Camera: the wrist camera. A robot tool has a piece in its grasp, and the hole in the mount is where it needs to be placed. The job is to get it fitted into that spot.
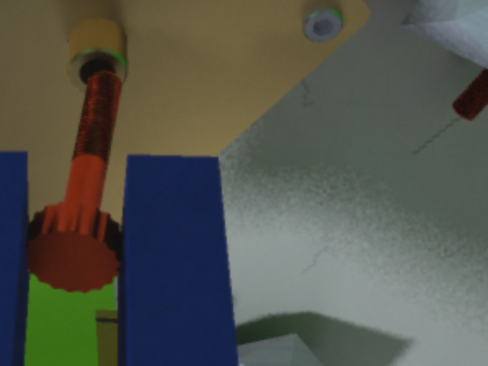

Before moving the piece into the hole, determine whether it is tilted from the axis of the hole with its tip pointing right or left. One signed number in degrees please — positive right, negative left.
7.0
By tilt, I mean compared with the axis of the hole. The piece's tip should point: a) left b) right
a
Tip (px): (105, 83)
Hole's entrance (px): (97, 73)
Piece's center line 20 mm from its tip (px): (85, 184)
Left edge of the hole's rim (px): (79, 73)
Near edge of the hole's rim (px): (97, 59)
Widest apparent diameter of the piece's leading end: 34 px
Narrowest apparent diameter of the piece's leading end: 26 px
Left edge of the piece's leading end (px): (88, 81)
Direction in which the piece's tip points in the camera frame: [0.16, -0.77, 0.62]
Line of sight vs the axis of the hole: 39.9°
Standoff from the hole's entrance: 1.4 mm
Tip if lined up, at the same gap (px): (97, 80)
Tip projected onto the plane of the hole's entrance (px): (105, 76)
